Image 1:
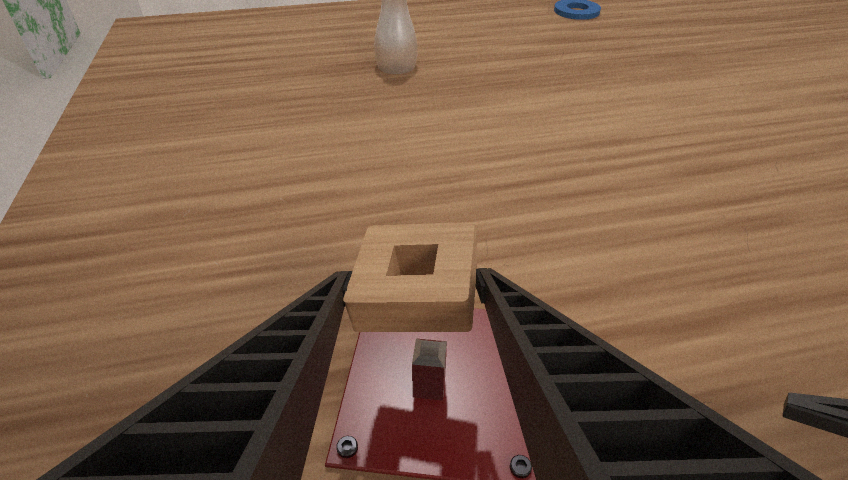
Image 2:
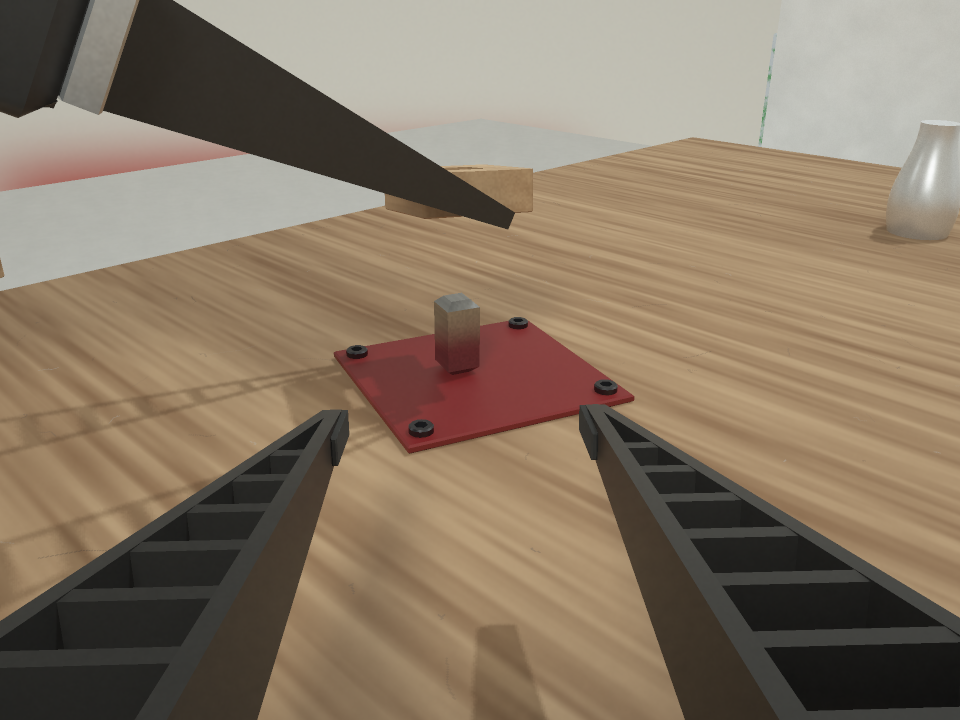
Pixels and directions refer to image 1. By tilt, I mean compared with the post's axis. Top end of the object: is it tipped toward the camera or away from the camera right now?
away

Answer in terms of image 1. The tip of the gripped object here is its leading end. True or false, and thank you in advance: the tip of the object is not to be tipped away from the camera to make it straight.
False

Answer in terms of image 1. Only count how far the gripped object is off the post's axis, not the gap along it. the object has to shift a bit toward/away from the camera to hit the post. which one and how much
toward, 2 mm

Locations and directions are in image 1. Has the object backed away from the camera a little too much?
Yes

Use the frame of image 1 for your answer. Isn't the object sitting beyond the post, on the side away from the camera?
Yes

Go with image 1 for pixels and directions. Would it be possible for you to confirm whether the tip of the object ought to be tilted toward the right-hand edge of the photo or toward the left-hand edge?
It ought to be tilted toward the left-hand edge.

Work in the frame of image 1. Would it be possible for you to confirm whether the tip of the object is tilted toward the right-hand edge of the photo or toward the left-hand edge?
It is tilted toward the right-hand edge.

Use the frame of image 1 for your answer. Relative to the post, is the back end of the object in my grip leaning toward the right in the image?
No

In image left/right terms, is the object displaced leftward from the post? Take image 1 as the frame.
Yes

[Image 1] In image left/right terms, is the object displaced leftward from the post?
Yes

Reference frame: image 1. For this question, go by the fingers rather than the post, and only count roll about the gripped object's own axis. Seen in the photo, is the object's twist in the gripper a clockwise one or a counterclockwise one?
It's a clockwise twist.

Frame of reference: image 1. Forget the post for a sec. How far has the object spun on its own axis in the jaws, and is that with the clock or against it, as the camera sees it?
9 degrees with the clock

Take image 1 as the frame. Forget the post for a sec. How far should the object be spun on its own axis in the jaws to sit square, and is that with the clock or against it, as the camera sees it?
9 degrees against the clock
